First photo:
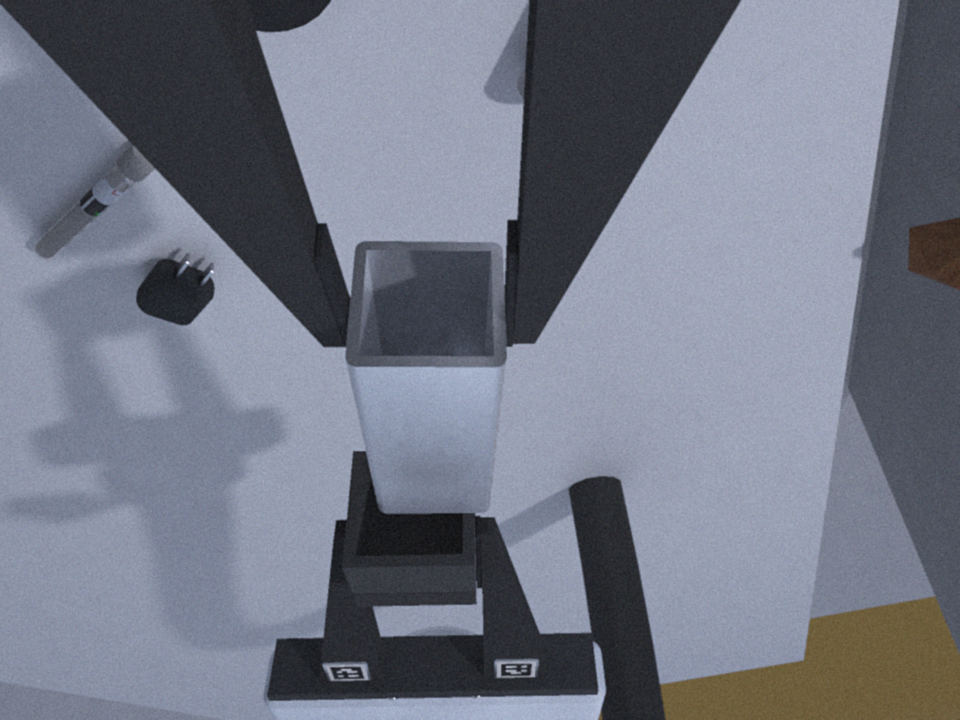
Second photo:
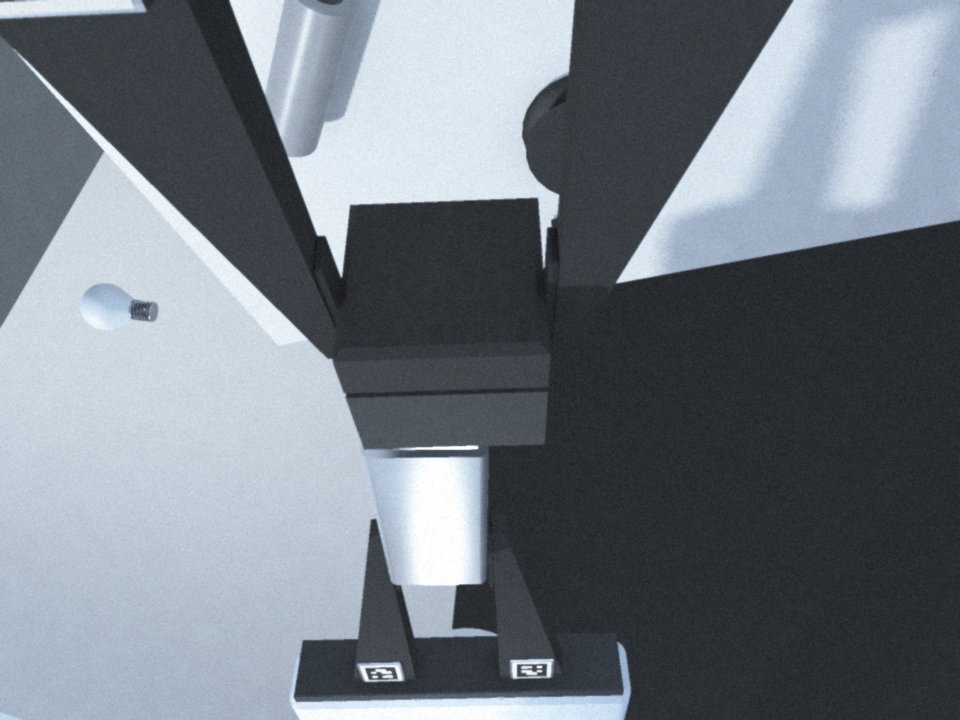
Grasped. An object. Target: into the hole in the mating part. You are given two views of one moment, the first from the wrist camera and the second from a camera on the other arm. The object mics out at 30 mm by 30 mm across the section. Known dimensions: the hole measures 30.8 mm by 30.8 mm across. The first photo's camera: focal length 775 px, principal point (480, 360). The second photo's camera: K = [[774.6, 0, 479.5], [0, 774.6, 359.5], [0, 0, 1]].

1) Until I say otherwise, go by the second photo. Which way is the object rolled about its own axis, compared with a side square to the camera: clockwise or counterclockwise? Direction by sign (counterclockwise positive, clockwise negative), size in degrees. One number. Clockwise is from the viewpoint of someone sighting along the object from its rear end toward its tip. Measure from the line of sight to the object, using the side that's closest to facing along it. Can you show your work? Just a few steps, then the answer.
Across its tip, its midline runs from (365, 405) to (487, 404)
Square to the camera, that would run from (365, 411) to (487, 399)
So it's rolled about 6° counterclockwise
Answer: 6
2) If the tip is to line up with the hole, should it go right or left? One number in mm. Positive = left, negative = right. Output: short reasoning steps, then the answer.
Tip at (426, 405), hole at (454, 371)
Gap along the axis ≈ 20.3 mm
Pushed straight in, it lands at (417, 359)
Its miss has a component of 34.4 px left
Scale that way ≈ 4.51 px/mm
Offset = 34.4 / 4.51 = 7.6 mm
Answer: -7.6
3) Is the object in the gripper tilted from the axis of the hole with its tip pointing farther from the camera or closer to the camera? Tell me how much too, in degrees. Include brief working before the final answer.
Tip at (426, 405)
50 mm back along its center line: (435, 501)
If it were straight, that would be at (443, 489)
The difference has a component of 11.1 px closer to the camera
At about 3.11 px/mm, that's 11.1 / 3.11 = 3.6 mm
Its rear end leans asin(3.6 / 50) = 4° that way, so its tip points farther from the camera
Answer: Farther, 4 degrees
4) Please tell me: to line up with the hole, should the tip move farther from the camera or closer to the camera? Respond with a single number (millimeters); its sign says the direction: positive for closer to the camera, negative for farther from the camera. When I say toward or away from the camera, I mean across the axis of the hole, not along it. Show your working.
The second photo: tip at (426, 405), hole at (454, 371)
The first photo: tip at (435, 461), hole at (411, 505)
Let g be the gap along the axis, d the offset away from the second photo's camera, and s the offset to the right in the second photo
s ≈ -7.6 mm
In the second photo it looks 7.4 mm out along the axis: 0.54 g - 0.84 d - 0.03 s = 7.4
In the first photo it looks 10.4 mm out along the axis: 0.44 g + 0.84 d + 0.32 s = 10.4
Solving: g = 20.4 mm, d = 4.6 mm
Answer: 4.6
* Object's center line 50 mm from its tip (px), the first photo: (430, 369)
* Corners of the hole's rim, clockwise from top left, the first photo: (362, 460), (462, 458), (463, 554), (354, 556)
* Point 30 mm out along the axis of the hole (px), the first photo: (401, 456)
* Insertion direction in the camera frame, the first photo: [0.01, 0.59, 0.81]
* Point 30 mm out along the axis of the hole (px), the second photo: (462, 435)
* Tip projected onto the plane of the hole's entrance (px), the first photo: (439, 494)
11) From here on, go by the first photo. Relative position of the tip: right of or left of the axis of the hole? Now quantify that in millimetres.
Right, 8.7 mm
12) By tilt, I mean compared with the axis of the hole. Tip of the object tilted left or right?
Left
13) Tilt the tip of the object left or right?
Right
